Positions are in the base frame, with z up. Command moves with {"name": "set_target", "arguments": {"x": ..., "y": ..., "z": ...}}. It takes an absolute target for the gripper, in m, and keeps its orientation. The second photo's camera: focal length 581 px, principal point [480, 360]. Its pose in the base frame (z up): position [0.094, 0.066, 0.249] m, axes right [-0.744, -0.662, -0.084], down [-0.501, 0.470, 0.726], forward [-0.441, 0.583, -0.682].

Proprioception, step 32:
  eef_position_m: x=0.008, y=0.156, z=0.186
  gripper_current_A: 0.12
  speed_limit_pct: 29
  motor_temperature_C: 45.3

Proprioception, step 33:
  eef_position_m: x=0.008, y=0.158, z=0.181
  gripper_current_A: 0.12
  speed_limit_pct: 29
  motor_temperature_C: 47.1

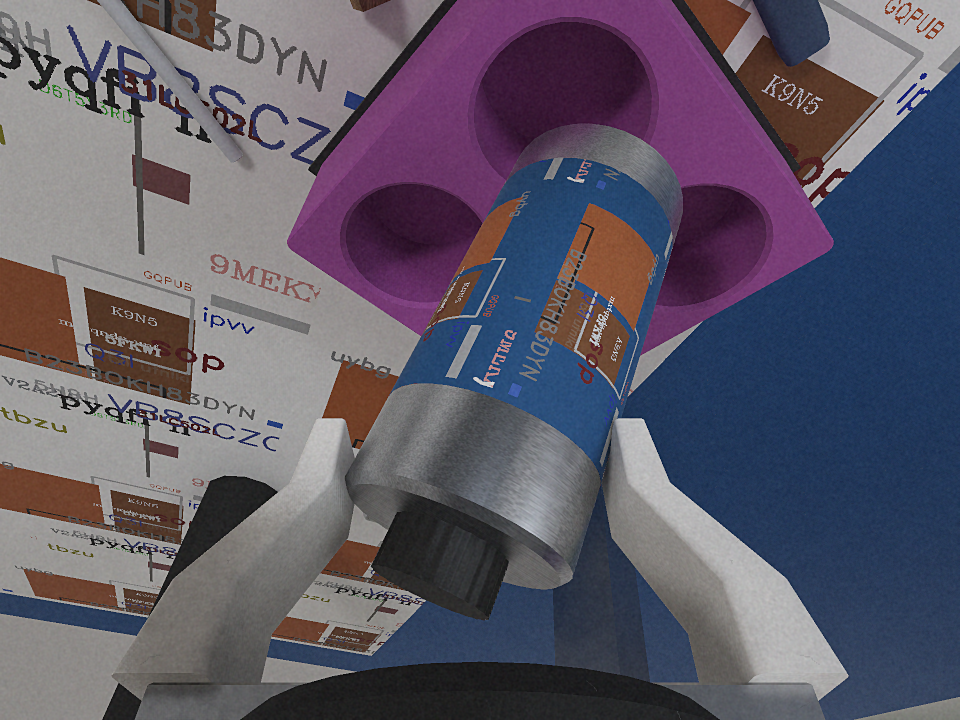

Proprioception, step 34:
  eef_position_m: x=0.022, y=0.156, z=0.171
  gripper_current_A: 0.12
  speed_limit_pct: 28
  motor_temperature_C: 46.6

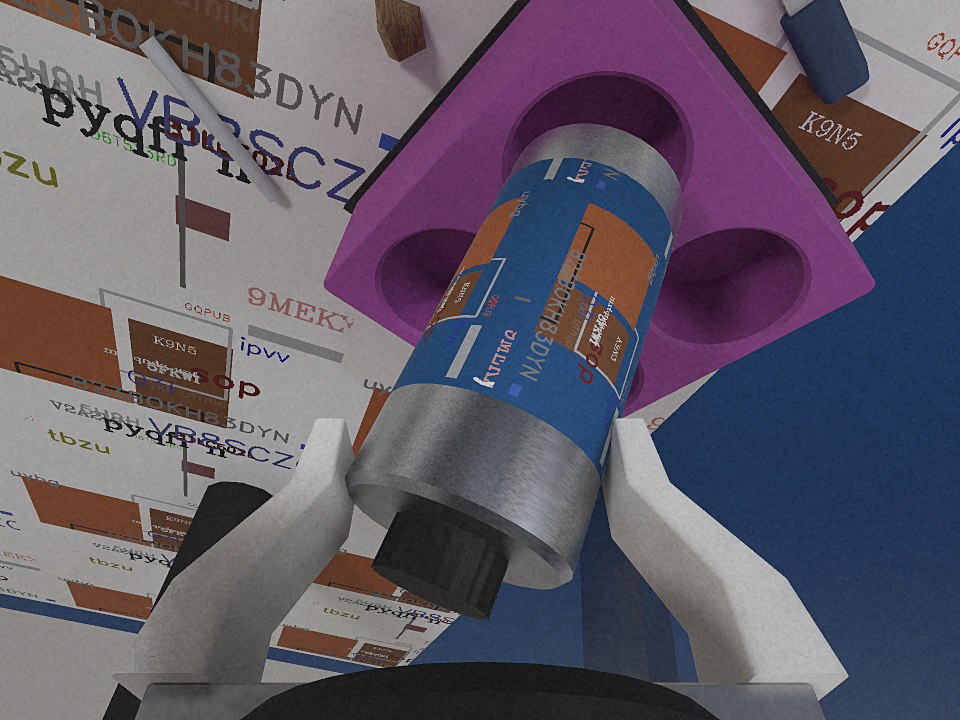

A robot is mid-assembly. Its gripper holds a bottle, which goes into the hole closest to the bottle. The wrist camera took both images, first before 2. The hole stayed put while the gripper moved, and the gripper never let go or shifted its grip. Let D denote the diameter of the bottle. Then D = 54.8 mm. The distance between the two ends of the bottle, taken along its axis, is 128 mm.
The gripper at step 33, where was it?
x=0.008, y=0.158, z=0.181
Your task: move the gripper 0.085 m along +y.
{"name": "set_target", "arguments": {"x": 0.022, "y": 0.241, "z": 0.171}}
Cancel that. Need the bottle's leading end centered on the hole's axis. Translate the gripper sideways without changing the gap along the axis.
{"name": "set_target", "arguments": {"x": 0.021, "y": 0.155, "z": 0.171}}
